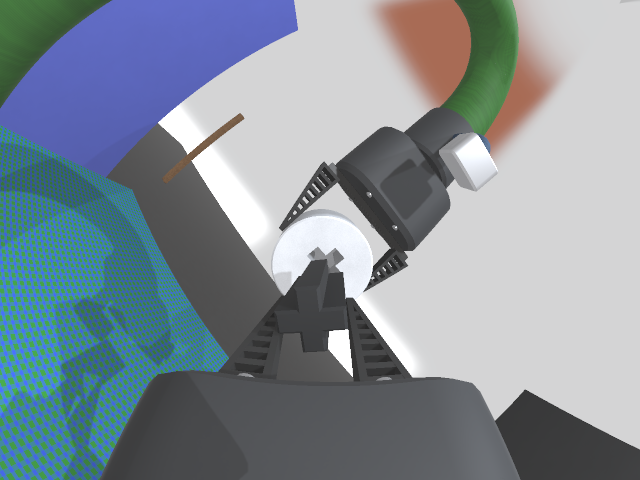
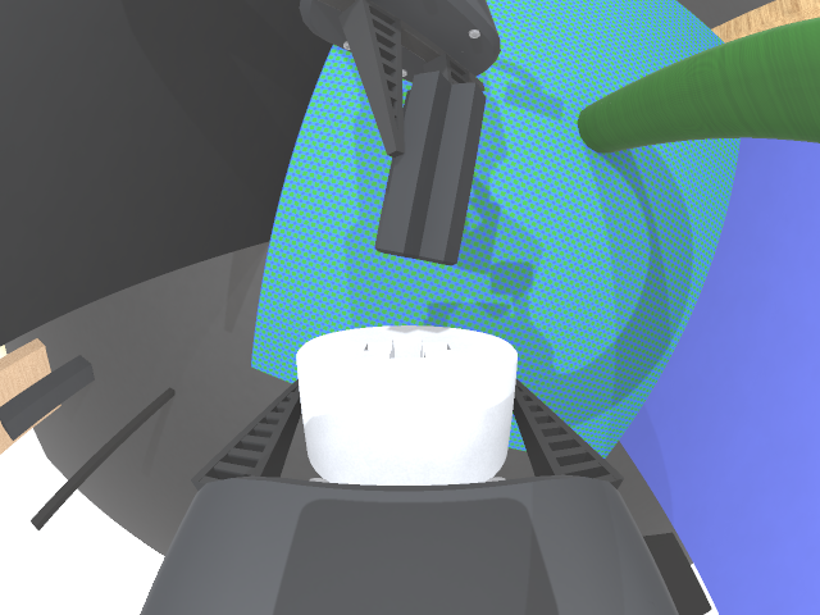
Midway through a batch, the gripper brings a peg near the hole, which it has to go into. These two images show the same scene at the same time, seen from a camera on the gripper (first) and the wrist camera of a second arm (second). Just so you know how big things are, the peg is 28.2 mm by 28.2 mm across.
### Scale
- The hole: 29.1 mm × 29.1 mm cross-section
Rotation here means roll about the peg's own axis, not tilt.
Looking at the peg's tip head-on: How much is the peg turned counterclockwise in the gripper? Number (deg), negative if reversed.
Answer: -8
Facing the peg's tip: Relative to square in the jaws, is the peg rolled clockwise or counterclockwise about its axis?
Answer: clockwise
